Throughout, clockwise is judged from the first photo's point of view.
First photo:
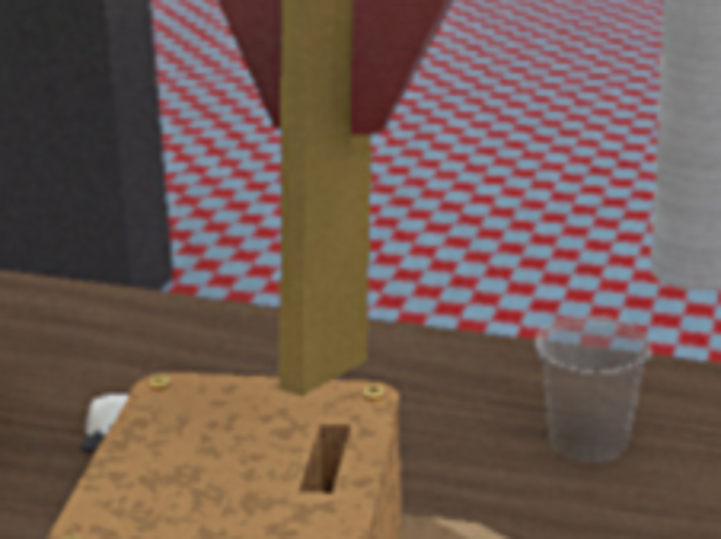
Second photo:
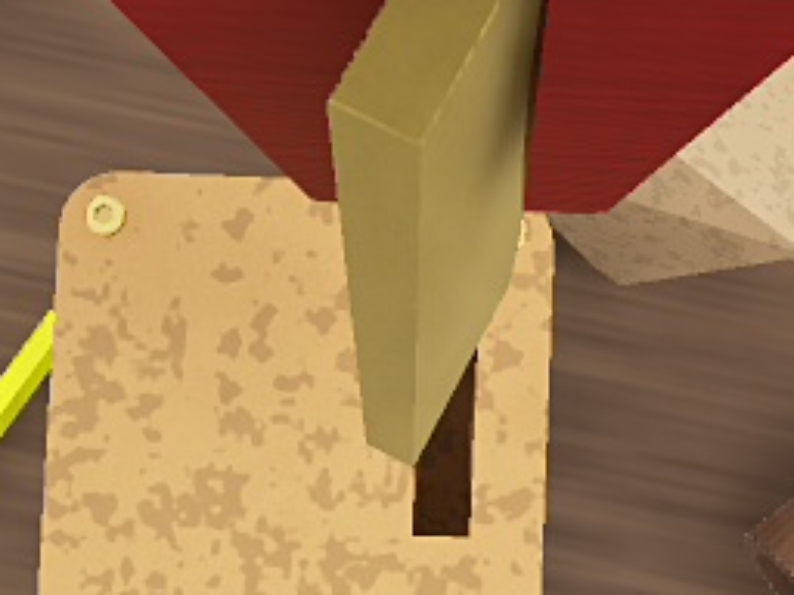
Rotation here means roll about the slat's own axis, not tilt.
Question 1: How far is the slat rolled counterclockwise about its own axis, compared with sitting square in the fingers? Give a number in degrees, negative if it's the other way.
-25
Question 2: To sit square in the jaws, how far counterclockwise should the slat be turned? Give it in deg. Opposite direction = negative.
+25
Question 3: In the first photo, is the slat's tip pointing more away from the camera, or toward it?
away
